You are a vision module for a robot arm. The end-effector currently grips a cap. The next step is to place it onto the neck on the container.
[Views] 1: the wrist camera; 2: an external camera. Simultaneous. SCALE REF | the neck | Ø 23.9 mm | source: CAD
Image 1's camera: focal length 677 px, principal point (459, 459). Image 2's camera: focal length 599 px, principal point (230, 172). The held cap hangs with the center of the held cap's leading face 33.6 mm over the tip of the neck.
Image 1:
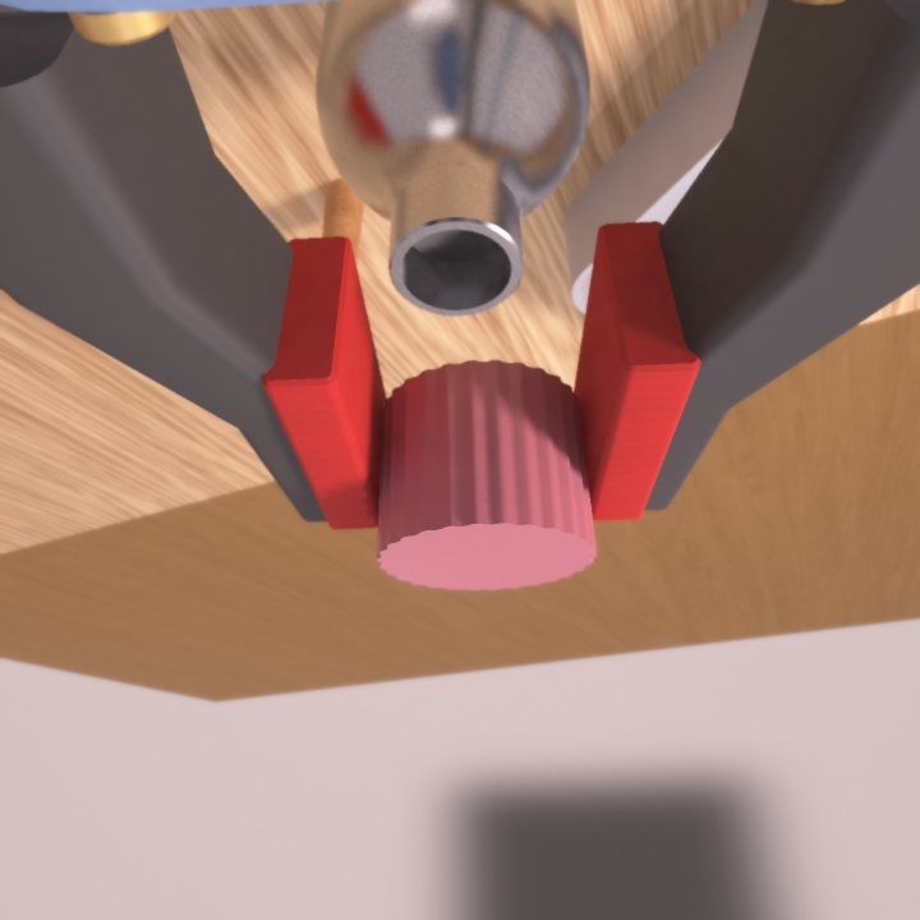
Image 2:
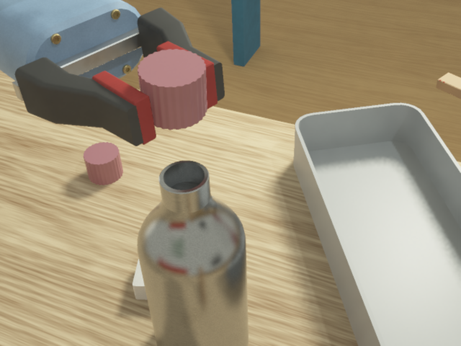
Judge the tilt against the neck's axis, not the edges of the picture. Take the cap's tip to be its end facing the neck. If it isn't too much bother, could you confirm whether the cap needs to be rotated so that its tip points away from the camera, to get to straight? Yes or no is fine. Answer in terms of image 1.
Yes
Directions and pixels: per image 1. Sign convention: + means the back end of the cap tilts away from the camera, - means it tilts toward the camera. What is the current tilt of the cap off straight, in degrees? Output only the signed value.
+3
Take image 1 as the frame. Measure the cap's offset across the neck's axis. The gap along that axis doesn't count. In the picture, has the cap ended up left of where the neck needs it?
No
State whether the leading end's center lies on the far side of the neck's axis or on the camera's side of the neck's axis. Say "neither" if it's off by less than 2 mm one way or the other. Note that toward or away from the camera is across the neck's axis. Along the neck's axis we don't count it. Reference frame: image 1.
camera's side
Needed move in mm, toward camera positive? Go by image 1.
-5.7 mm
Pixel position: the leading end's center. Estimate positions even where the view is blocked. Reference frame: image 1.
(480, 415)
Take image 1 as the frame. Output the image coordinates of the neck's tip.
(456, 272)
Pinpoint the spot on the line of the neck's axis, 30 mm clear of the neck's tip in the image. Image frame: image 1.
(458, 416)
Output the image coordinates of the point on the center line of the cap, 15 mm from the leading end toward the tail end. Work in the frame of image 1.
(484, 511)
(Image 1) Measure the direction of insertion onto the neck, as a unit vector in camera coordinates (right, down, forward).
[-0.02, -0.87, 0.48]
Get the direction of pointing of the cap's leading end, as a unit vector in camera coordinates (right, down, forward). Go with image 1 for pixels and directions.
[-0.02, -0.90, 0.44]
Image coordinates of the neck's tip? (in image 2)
(183, 175)
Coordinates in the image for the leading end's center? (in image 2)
(175, 109)
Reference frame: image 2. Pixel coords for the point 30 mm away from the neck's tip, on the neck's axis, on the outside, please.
(177, 124)
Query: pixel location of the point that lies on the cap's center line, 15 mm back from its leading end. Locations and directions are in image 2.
(172, 81)
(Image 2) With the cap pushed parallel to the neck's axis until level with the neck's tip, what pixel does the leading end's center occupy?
(181, 167)
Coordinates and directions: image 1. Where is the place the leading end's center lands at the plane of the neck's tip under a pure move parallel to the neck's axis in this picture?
(474, 247)
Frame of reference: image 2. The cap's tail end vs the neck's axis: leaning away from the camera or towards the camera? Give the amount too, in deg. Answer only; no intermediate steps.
2° towards
